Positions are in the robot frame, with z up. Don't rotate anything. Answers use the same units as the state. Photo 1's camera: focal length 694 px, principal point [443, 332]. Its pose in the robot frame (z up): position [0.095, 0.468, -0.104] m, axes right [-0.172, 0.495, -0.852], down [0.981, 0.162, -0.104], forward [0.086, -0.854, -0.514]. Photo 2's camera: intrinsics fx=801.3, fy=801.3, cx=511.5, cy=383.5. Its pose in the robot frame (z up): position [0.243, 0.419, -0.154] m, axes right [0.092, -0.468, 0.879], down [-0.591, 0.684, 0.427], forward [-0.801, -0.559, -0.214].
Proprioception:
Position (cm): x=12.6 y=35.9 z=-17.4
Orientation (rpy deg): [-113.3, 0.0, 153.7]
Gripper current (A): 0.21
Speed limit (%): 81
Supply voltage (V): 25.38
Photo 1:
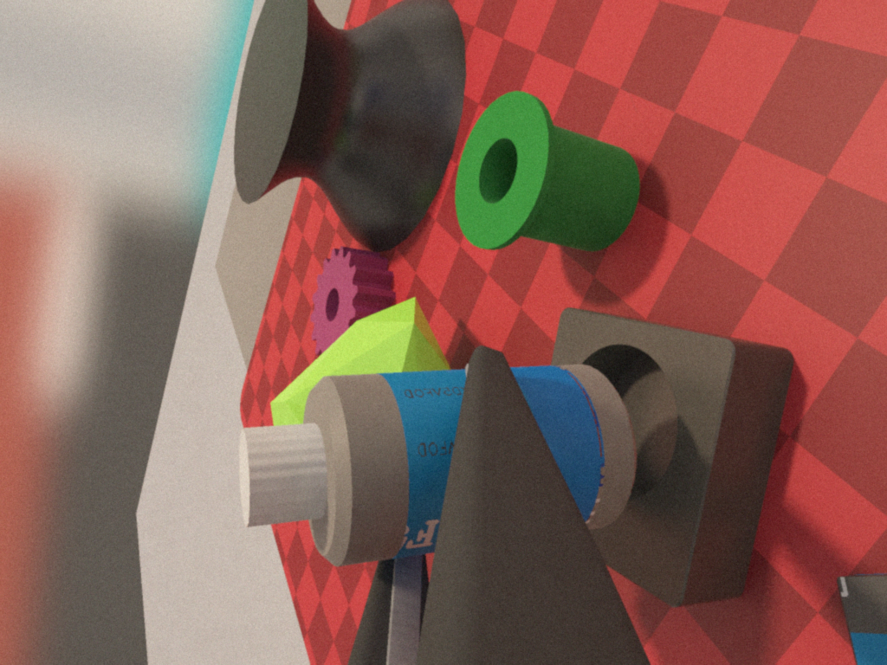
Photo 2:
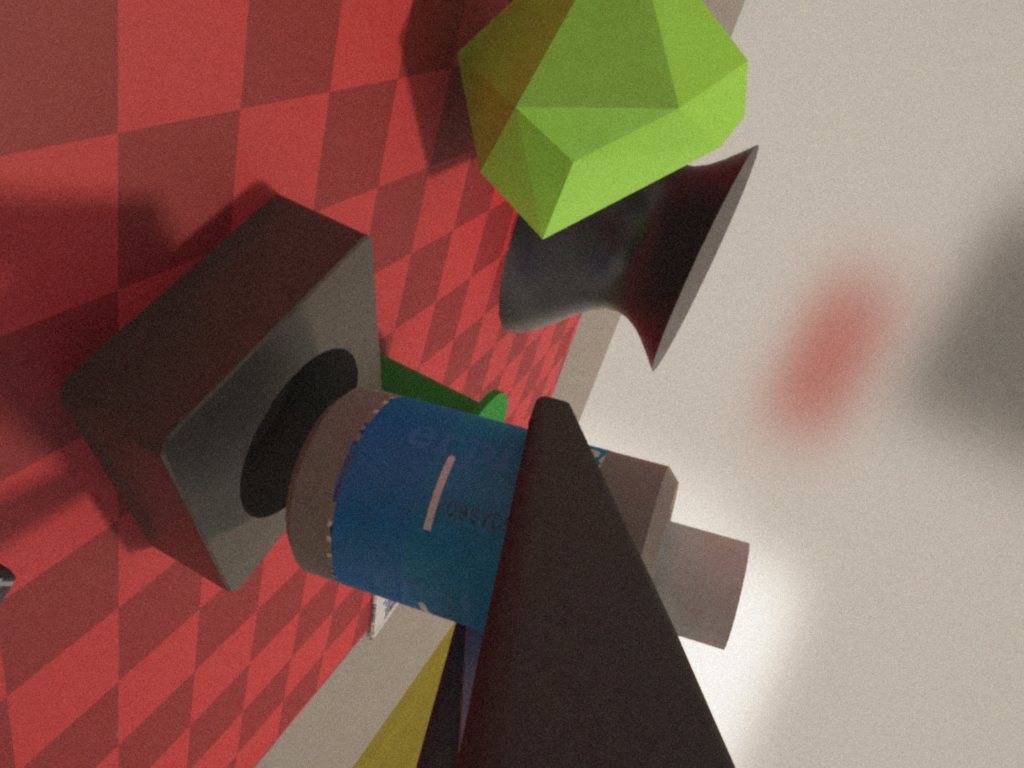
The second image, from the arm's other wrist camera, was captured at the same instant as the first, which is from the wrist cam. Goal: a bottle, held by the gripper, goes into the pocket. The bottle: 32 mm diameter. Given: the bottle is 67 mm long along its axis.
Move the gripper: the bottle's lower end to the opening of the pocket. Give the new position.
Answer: x=12.3 y=35.3 z=-18.5
